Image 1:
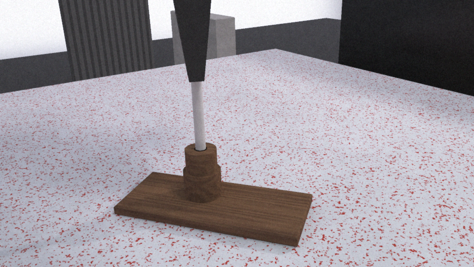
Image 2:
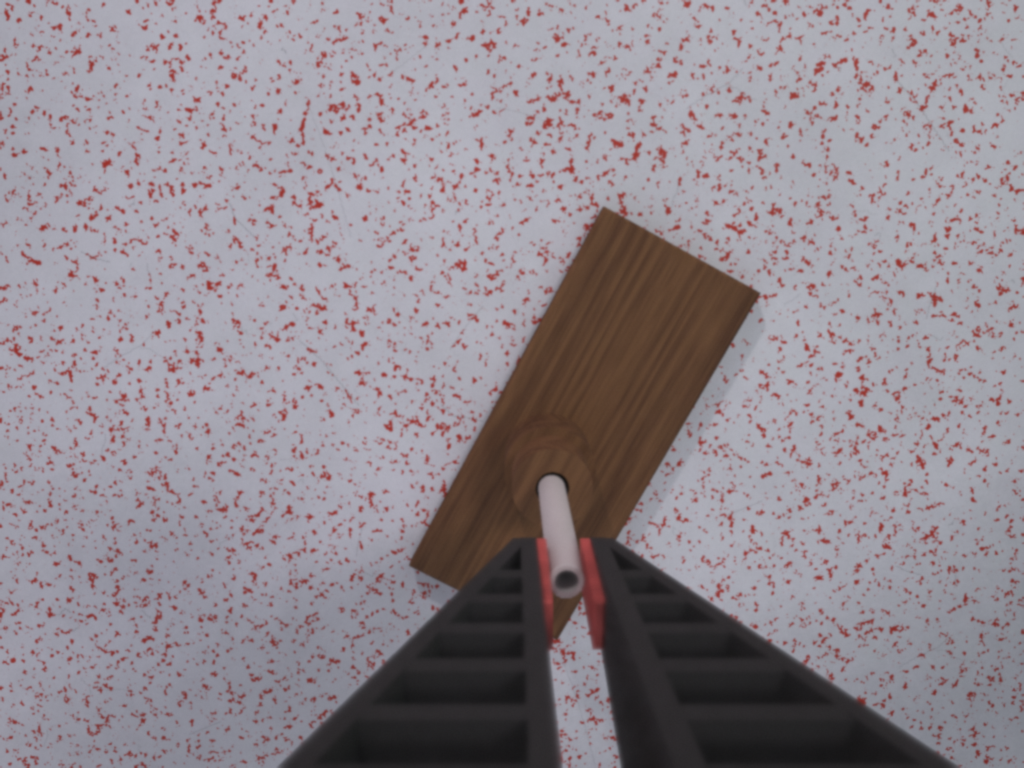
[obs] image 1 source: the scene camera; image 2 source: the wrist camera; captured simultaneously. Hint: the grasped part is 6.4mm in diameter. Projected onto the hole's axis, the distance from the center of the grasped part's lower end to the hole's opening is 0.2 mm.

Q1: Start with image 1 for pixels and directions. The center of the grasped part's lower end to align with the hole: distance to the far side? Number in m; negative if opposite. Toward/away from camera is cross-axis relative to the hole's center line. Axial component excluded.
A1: 0.000
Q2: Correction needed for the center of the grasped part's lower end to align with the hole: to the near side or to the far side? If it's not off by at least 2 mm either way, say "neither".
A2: neither
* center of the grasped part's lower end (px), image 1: (200,148)
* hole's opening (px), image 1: (200,148)
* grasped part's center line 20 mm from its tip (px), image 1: (198,117)
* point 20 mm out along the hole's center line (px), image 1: (198,117)
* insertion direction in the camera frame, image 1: [0.03, 0.92, 0.38]
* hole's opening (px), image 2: (552,488)
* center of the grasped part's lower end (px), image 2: (551,488)
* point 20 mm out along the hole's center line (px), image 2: (556,515)
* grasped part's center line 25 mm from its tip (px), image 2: (557,522)
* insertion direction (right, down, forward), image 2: [0.00, -0.18, 0.98]
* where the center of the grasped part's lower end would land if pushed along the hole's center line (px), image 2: (551,487)
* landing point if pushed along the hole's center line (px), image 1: (200,148)
